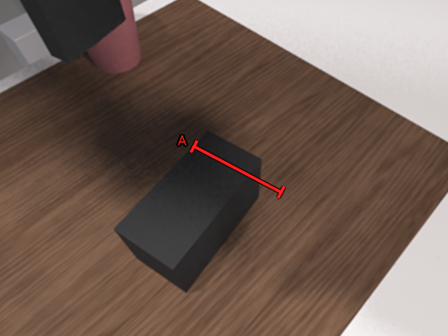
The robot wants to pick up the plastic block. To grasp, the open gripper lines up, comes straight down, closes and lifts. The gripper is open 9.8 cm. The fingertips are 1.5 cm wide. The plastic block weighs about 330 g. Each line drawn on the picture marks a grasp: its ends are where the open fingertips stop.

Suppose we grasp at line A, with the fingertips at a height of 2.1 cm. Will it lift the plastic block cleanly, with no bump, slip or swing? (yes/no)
yes
